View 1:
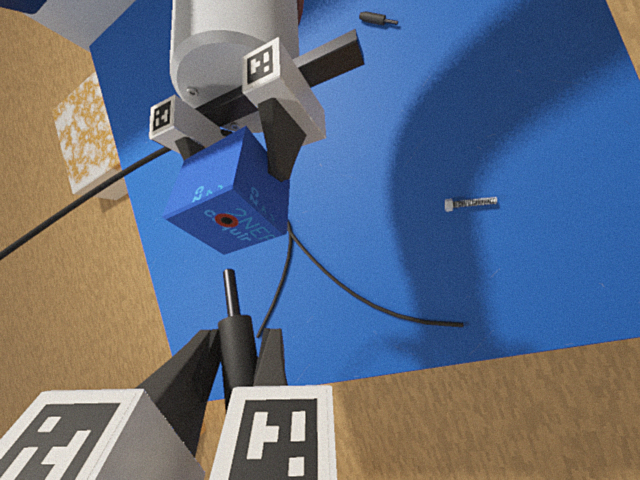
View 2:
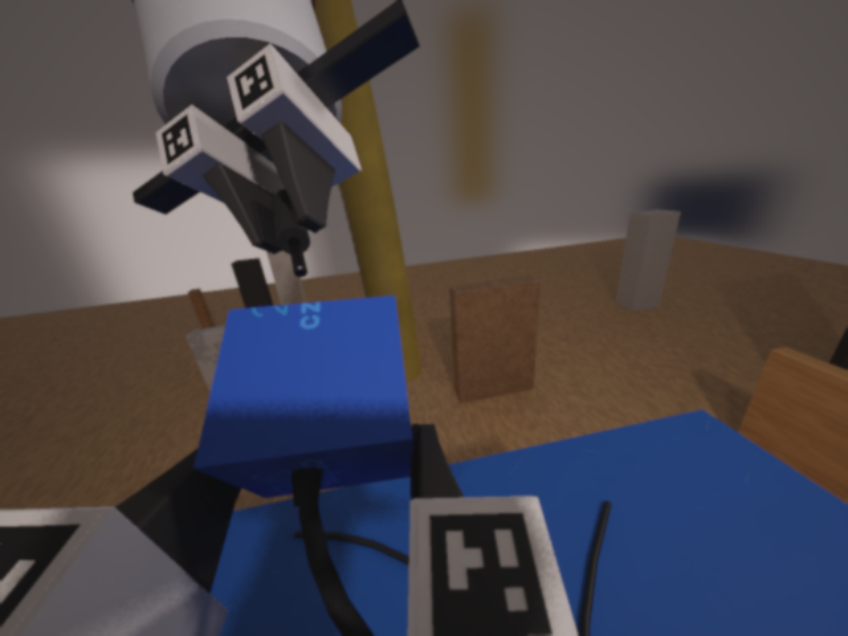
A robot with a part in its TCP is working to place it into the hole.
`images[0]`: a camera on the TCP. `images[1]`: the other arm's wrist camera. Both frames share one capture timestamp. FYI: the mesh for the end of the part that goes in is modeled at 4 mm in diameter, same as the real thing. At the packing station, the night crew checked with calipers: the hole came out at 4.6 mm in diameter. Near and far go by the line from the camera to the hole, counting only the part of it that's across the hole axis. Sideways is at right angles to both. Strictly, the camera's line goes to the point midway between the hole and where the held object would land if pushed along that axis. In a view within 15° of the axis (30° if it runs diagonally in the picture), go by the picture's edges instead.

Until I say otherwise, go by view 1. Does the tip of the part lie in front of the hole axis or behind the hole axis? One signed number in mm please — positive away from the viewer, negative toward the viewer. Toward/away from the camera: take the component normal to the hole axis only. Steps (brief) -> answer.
View 1: tip at [228, 270], hole at [226, 220]
View 2: tip at [301, 273], hole at [313, 332]
Let g be the gap along the axis, d the offset away from view 1's camera, and s the offset to the right in view 1
s ≈ 4.1 mm
In view 1 it looks 16.5 mm out along the axis: 0.8 g + 0.59 d - 0.01 s = 16.5
In view 2 it looks -4.4 mm across the axis (right is positive): 0.9 d - 0.43 s = -4.4
Solving: g = 22.8 mm, d = -2.9 mm
Final answer: -2.9
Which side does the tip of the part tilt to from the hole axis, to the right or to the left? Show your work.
Tip at [228, 270]
30 mm back along its center line: [239, 360]
If it were straight, that would be at [210, 364]
The difference has a component of 27.9 px to the right
At about 3.68 px/mm, that's 27.9 / 3.68 = 7.6 mm
Its rear end leans asin(7.6 / 30) = 15° that way, so its tip points to the left
Final answer: Left
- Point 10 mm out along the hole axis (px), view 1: [222, 241]
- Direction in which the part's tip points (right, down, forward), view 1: [-0.28, -0.84, 0.47]
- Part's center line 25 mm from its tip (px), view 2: [292, 231]
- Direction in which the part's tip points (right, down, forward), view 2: [0.36, 0.69, -0.63]
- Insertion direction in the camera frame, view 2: [0.14, 0.83, -0.55]
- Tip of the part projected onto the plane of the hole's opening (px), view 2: [295, 337]
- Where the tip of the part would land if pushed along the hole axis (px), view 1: [238, 218]
